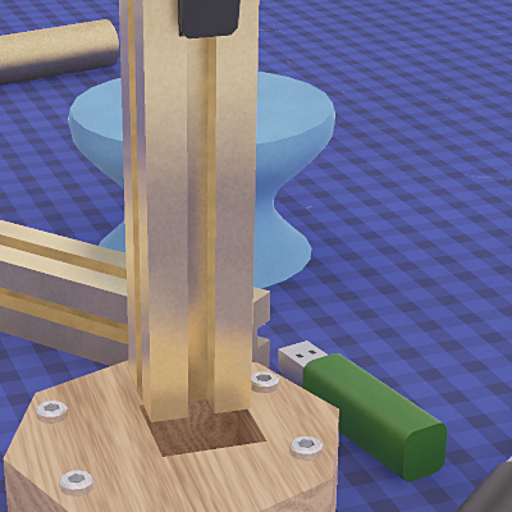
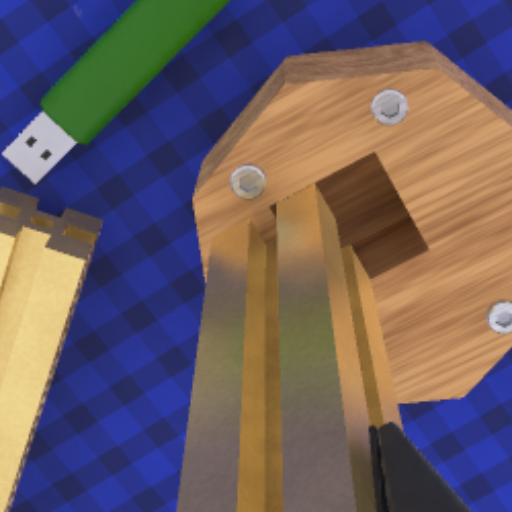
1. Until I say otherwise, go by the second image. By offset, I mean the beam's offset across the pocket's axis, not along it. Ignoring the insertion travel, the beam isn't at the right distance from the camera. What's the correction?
Bring it closer to the camera.
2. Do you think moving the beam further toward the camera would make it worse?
No
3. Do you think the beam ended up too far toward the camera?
No
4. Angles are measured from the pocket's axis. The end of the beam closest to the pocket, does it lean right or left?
It leans left.
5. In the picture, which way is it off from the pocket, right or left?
left
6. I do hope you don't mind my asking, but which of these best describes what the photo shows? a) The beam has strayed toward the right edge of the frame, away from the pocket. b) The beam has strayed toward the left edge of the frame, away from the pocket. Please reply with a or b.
b
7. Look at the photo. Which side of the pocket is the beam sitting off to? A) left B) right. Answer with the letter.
A
